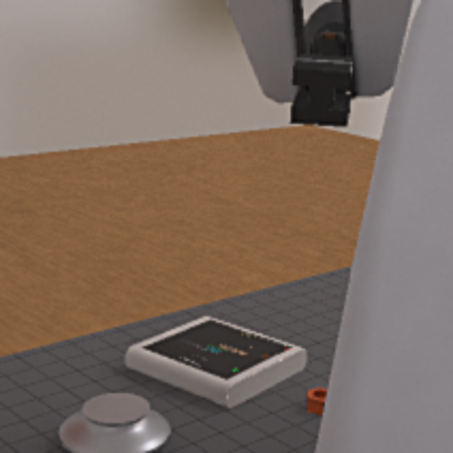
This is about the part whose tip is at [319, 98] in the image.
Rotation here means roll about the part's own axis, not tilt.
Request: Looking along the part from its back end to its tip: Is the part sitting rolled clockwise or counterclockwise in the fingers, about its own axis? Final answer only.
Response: counterclockwise

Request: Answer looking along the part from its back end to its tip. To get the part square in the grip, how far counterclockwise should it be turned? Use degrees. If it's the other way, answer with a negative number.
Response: -8.1

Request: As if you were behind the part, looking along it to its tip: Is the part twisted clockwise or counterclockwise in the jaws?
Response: counterclockwise
